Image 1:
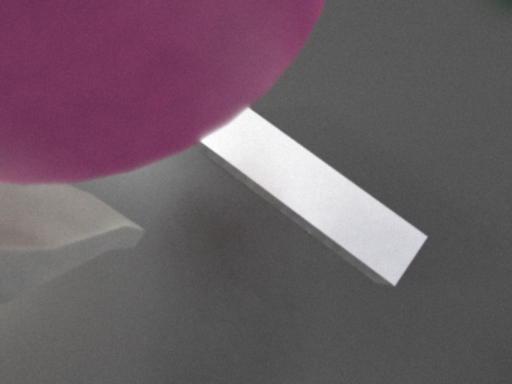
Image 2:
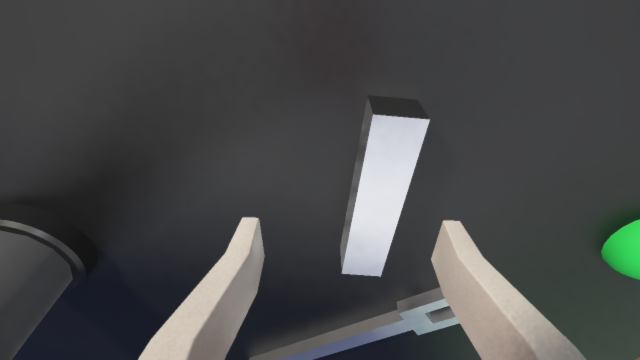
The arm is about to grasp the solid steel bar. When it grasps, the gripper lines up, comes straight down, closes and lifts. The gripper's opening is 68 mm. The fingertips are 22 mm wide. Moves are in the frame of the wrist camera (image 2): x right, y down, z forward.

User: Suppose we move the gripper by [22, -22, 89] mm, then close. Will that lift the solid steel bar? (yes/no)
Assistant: yes

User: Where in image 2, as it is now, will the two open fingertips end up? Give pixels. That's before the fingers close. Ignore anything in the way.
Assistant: [319, 181] and [421, 182]
